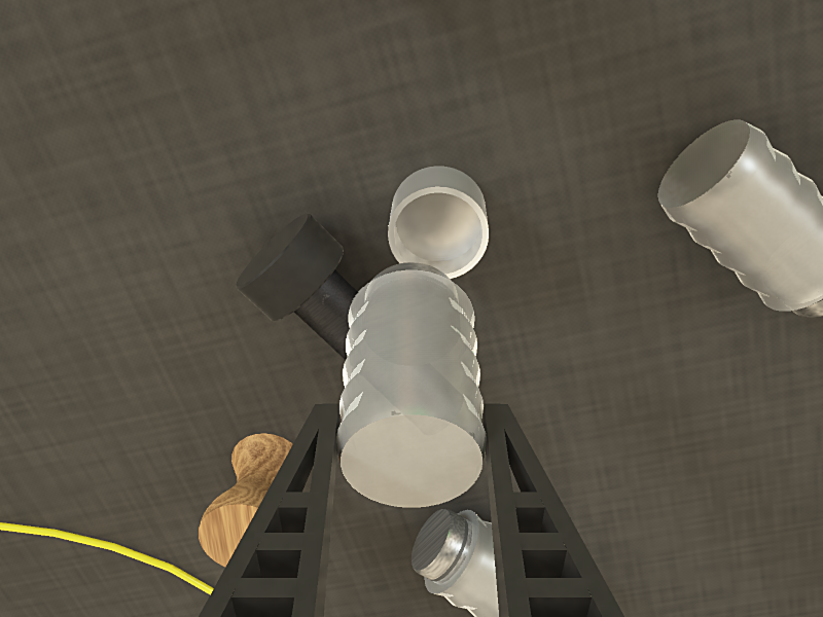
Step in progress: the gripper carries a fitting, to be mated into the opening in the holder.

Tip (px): (411, 298)
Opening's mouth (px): (438, 234)
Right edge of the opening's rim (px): (482, 236)
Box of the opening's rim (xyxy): [394, 192, 482, 274]
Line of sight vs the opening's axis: 23 deg
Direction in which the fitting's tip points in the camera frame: [0.00, -0.63, 0.78]
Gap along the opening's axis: 18.9 mm
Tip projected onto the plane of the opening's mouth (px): (414, 263)
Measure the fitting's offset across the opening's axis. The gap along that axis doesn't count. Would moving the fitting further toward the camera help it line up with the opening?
Yes
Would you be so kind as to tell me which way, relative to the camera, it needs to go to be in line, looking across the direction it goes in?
Toward the camera
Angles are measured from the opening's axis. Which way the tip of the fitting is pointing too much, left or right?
It points too much to the left.
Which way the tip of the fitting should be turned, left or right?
It should be turned to the right.
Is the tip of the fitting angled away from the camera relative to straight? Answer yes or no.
no
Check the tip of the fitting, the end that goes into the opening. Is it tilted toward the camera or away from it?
Toward the camera
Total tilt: 11 deg
